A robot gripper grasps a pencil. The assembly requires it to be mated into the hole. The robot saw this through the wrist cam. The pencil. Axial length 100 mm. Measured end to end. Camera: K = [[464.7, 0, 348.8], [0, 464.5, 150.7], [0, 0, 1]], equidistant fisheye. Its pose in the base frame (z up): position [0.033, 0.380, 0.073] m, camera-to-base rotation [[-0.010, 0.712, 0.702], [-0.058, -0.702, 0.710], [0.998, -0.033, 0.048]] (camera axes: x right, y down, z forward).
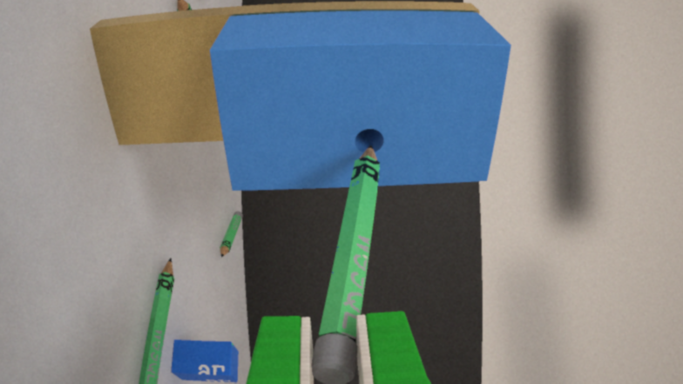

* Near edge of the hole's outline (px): (367, 129)
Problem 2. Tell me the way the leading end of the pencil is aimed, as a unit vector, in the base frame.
[0.19, 0.96, 0.18]
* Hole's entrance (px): (369, 141)
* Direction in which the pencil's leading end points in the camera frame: [0.13, -0.55, 0.83]
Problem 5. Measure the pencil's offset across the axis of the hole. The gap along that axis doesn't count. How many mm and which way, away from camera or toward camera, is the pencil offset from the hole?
1.8 mm away from the camera.
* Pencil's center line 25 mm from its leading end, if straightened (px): (377, 184)
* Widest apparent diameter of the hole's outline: 29 px
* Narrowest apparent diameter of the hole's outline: 24 px
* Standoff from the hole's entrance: 1.1 mm
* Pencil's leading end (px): (370, 146)
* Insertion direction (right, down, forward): [-0.06, -0.55, 0.83]
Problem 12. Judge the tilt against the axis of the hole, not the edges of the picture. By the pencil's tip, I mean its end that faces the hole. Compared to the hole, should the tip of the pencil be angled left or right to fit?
Left.
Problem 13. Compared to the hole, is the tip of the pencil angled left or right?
Right.
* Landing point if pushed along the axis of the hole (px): (370, 144)
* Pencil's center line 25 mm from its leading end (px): (364, 184)
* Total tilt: 11°
